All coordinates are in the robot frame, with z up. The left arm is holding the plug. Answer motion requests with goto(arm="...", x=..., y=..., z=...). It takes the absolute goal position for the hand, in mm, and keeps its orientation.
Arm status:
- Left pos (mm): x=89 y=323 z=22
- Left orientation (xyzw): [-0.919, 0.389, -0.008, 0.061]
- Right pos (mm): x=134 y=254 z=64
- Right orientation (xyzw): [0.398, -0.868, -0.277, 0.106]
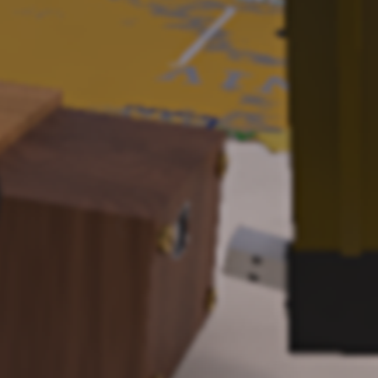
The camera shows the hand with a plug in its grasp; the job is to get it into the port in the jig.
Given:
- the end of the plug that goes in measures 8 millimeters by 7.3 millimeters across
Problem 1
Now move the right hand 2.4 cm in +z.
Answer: goto(arm="right", x=134, y=254, z=88)
